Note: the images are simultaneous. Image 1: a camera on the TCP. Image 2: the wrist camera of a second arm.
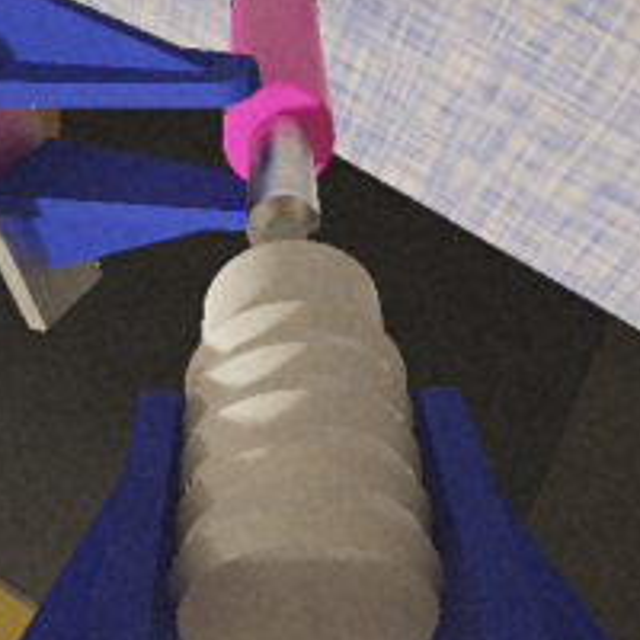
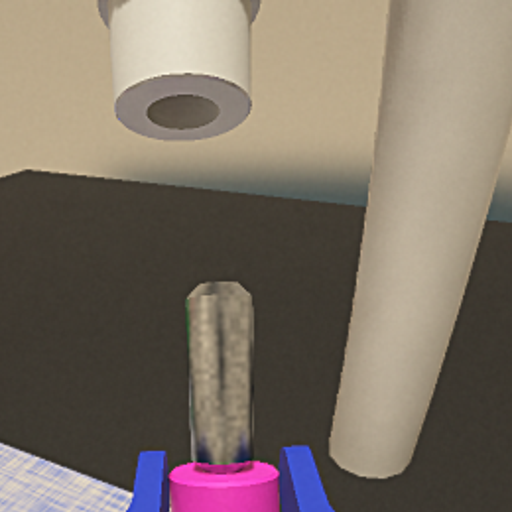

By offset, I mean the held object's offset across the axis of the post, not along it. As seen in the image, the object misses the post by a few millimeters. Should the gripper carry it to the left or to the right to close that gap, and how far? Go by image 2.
To the right, 4.5 mm
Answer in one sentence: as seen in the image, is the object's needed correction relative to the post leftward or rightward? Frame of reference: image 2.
Its needed correction is rightward.
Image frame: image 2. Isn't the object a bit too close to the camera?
No
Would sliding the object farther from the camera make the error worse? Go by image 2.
Yes
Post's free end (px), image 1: [283, 236]
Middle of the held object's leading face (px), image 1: [291, 314]
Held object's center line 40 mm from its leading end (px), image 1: [307, 616]
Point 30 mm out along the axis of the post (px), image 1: [290, 379]
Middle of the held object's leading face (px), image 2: [183, 113]
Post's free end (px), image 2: [218, 284]
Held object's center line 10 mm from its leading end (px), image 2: [180, 33]
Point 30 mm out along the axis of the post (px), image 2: [212, 59]
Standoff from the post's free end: 24.0 mm
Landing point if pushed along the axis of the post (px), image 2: [189, 287]
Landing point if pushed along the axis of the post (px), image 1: [286, 206]
